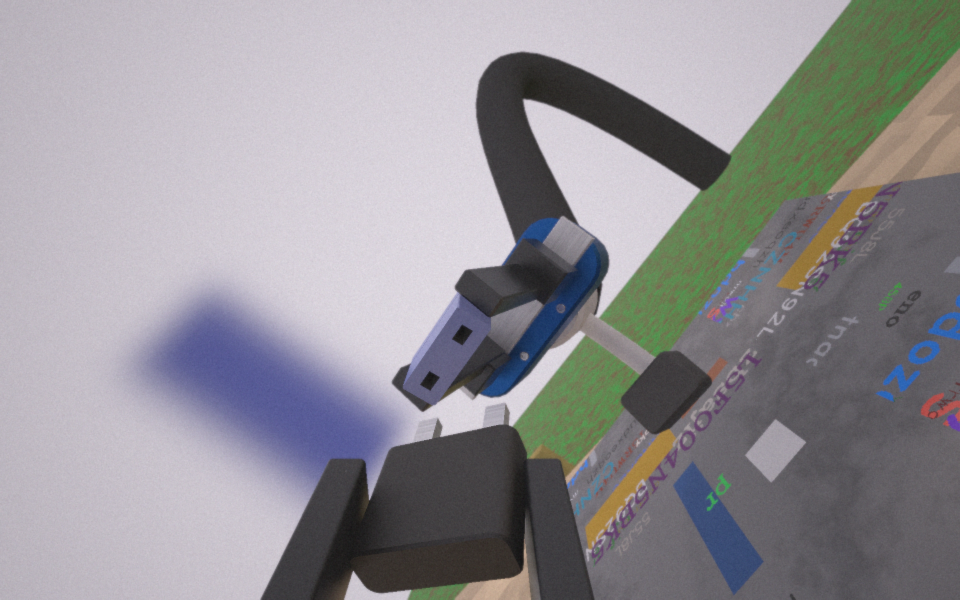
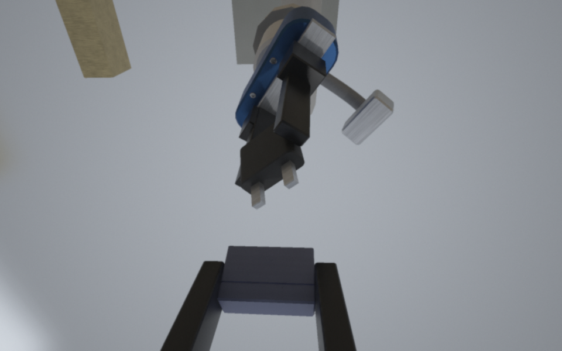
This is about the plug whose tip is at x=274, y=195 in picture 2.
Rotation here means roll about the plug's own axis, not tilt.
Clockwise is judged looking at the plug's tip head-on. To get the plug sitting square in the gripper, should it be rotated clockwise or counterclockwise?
counterclockwise
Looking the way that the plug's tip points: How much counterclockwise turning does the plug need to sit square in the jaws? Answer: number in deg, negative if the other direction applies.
-20
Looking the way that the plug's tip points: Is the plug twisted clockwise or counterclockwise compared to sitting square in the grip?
counterclockwise
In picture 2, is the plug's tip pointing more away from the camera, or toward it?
toward
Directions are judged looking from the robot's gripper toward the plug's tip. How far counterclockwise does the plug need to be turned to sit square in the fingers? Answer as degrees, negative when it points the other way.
-20
